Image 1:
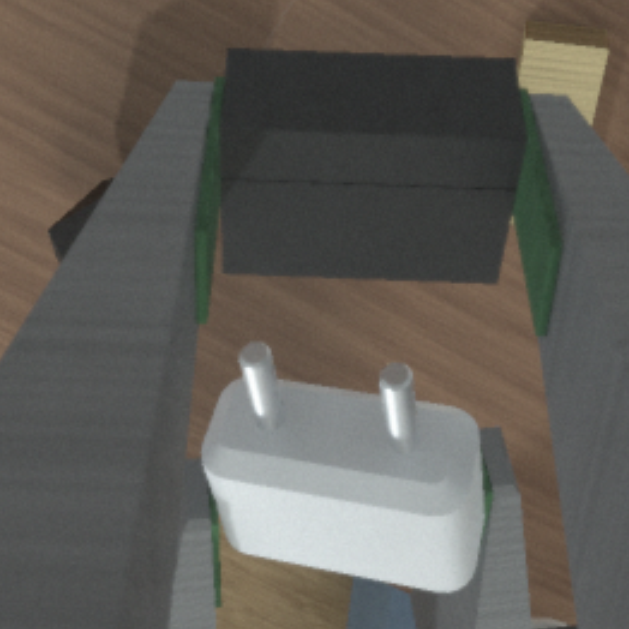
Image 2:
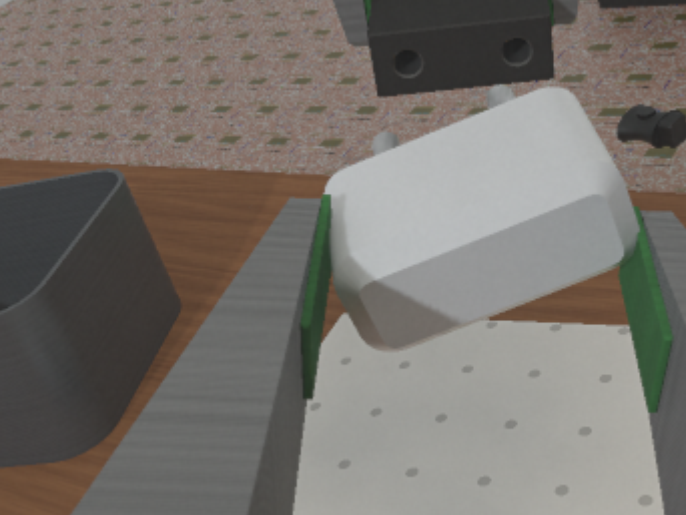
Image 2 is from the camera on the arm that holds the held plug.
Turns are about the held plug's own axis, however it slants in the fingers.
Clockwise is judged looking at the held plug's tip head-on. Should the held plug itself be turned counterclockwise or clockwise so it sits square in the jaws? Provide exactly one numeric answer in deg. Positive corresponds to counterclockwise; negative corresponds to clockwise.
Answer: 23
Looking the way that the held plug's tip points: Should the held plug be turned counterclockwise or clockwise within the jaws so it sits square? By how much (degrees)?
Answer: Clockwise, 23°
